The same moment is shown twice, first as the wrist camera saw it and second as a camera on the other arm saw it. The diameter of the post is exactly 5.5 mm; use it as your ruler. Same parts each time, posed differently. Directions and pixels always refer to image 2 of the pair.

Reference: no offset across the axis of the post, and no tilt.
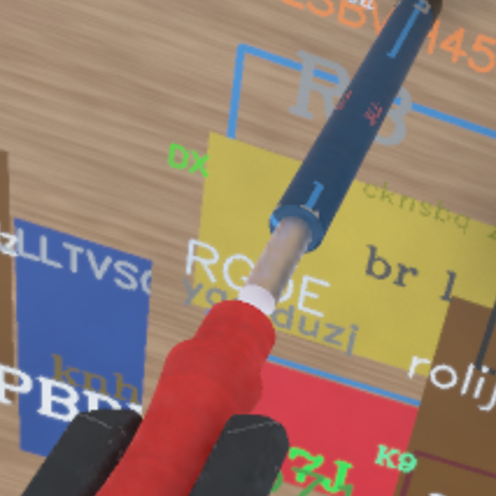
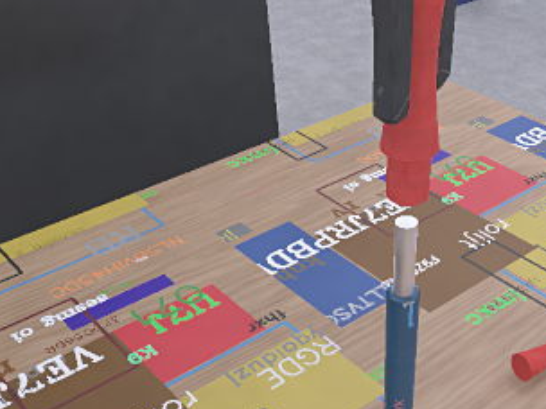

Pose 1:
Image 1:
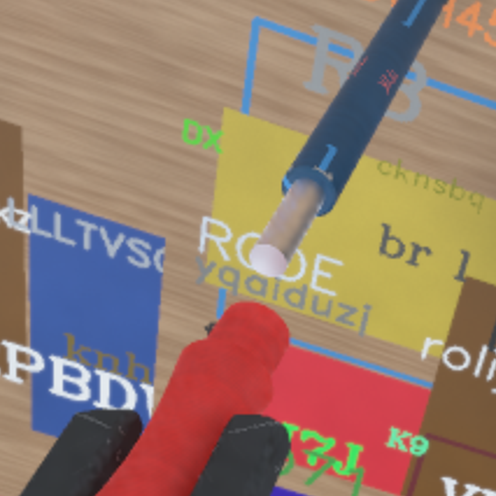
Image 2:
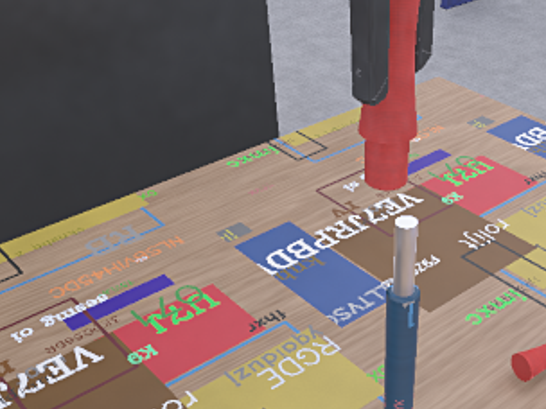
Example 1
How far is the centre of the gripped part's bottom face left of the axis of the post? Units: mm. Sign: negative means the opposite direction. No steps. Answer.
5.2
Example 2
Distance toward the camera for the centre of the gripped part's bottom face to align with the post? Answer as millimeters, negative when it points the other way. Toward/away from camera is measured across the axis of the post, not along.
2.4
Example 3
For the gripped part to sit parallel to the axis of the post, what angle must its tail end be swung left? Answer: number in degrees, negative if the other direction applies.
1.2
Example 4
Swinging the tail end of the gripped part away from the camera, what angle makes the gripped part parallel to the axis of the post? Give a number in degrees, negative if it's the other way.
-1.7
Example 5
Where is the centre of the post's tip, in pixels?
(406, 221)
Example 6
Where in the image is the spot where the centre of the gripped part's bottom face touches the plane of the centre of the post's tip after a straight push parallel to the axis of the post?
(385, 215)
